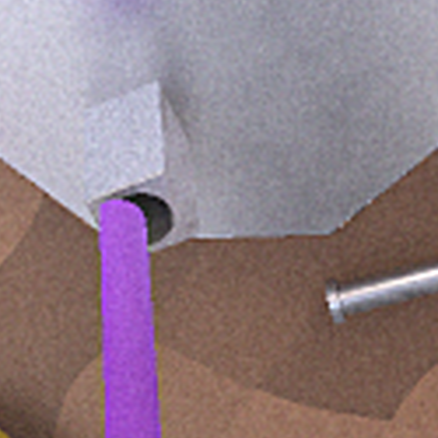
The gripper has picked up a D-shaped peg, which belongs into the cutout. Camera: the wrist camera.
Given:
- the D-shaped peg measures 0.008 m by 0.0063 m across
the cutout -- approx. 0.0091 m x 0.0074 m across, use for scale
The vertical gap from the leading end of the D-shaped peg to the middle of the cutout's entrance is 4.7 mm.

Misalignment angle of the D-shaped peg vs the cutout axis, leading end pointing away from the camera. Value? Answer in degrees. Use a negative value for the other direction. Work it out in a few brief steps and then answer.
Leading end at (117, 224)
30 mm back along its center line: (123, 369)
If it were straight, that would be at (120, 371)
The difference has a component of 1.2 px closer to the camera
At about 6.08 px/mm, that's 1.2 / 6.08 = 0.2 mm
Its rear end leans asin(0.2 / 30) = 0° that way
=> 0

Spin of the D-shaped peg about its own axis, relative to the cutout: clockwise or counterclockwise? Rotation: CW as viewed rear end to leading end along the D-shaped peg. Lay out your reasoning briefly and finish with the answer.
Across its leading end, its midline runs from (94, 225) to (139, 223)
Matched to the cutout, that would run from (96, 232) to (137, 216)
So it's rolled about 23° clockwise
=> clockwise

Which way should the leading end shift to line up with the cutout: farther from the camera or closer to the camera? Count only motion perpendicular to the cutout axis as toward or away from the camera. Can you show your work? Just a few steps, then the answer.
Leading end at (117, 224), cutout at (142, 219)
Gap along the axis ≈ 4.7 mm
Pushed straight in, it lands at (116, 204)
Its miss has a component of 15.6 px closer to the camera
Scale that way ≈ 5.86 px/mm
Offset = 15.6 / 5.86 = 2.7 mm
=> farther

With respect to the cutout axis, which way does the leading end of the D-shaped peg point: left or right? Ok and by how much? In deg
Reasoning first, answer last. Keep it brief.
Leading end at (117, 224)
30 mm back along its center line: (123, 369)
If it were straight, that would be at (120, 371)
The difference has a component of 3.2 px right
At about 8.25 px/mm, that's 3.2 / 8.25 = 0.4 mm
Its rear end leans asin(0.4 / 30) = 1° that way, so its leading end points left
=> left, 1 degree
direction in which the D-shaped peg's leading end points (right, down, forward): [-0.09, -0.72, 0.69]
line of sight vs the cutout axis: 36 degrees
